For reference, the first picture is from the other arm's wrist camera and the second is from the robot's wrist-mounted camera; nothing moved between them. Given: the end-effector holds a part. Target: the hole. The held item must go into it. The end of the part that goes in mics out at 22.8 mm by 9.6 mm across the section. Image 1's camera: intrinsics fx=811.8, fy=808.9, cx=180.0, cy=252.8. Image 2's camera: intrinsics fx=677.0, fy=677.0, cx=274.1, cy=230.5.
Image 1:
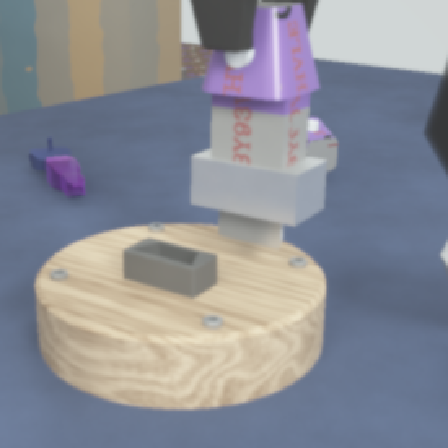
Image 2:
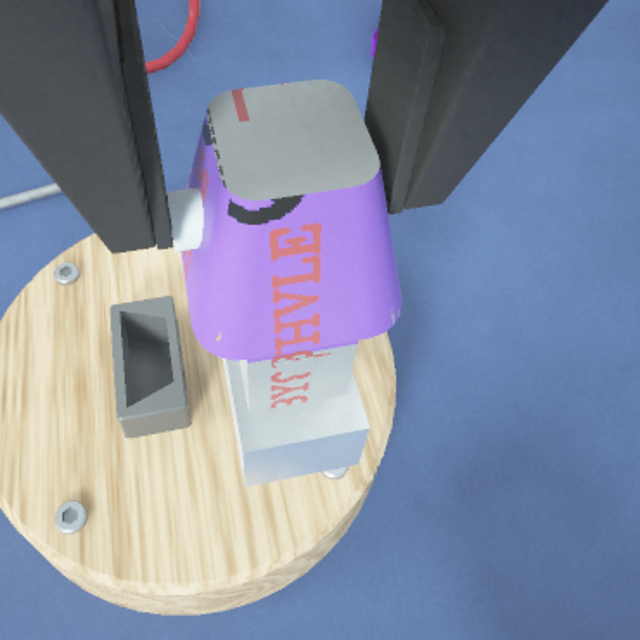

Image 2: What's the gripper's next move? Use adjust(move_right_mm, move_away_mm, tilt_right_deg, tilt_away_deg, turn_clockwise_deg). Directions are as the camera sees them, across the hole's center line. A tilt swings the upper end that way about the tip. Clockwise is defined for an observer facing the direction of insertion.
adjust(-25.7, 15.9, 0, 0, 0)
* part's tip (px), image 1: (255,238)
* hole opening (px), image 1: (169,251)
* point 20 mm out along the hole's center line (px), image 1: (169,191)
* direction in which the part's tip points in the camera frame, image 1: [0.00, 0.93, 0.38]
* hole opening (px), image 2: (146,353)
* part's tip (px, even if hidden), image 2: (278,402)
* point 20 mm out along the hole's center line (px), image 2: (132,302)
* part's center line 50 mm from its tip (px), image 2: (285,255)
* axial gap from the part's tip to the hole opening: 0.2 mm
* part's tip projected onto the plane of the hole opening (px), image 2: (278,402)
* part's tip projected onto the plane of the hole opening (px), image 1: (255,238)
